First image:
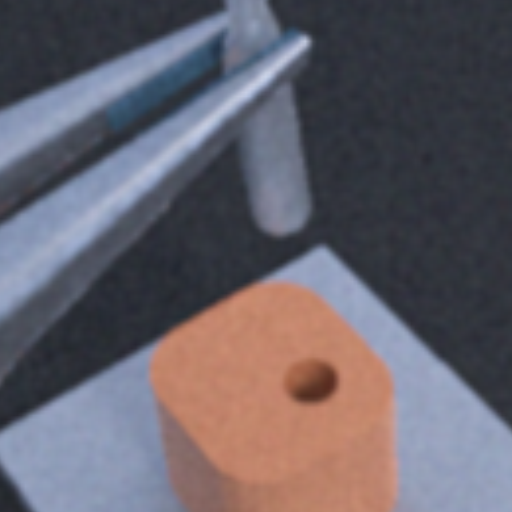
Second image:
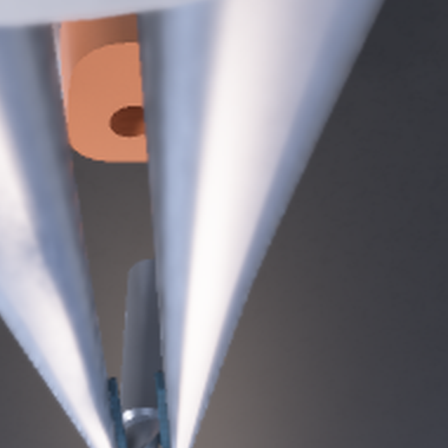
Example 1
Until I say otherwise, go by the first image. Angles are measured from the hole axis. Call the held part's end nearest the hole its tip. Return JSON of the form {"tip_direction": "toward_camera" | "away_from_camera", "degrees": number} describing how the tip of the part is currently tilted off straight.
{"tip_direction": "away_from_camera", "degrees": 12}
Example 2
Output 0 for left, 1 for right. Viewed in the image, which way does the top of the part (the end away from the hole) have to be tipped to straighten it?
1
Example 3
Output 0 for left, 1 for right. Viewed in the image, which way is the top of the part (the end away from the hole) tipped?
0
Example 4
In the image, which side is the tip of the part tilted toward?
Right
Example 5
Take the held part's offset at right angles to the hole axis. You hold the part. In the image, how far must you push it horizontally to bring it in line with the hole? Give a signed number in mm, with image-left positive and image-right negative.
-2.5 mm
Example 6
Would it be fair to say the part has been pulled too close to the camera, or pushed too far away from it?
pulled
